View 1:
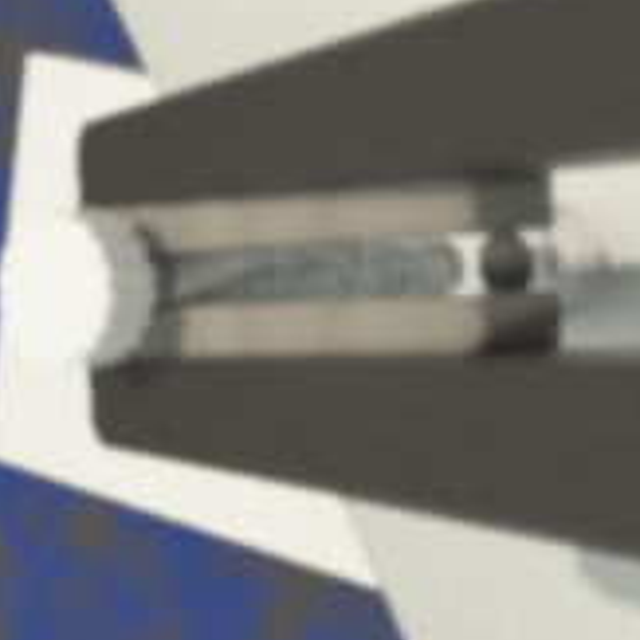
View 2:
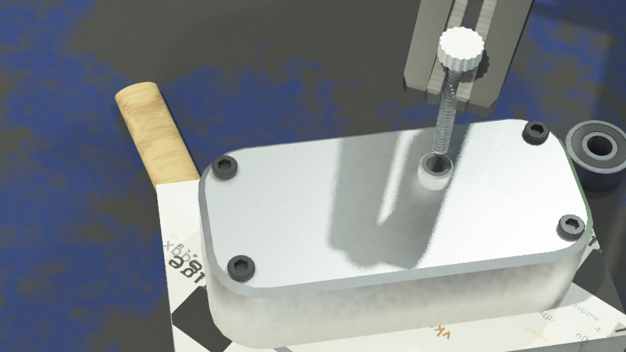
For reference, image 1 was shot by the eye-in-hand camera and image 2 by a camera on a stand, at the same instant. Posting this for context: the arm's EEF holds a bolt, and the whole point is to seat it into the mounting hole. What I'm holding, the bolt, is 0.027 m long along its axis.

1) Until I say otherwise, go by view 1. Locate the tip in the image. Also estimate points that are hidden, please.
(445, 267)

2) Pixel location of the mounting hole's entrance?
(505, 264)

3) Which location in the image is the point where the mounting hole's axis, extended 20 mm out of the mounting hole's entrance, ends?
(236, 278)

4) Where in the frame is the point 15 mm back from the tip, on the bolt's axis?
(240, 278)

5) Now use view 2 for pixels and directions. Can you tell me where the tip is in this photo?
(439, 148)

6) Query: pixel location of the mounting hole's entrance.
(436, 164)

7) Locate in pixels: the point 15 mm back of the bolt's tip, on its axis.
(451, 93)

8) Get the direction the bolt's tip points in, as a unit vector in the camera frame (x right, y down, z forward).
[-0.04, 0.60, 0.80]

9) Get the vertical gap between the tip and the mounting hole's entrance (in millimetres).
4.7

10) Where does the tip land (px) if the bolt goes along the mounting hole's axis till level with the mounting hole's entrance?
(436, 164)

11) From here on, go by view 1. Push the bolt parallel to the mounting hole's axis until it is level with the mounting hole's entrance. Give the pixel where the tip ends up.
(505, 264)

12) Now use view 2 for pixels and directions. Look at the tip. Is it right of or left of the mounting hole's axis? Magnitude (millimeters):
0.0 mm
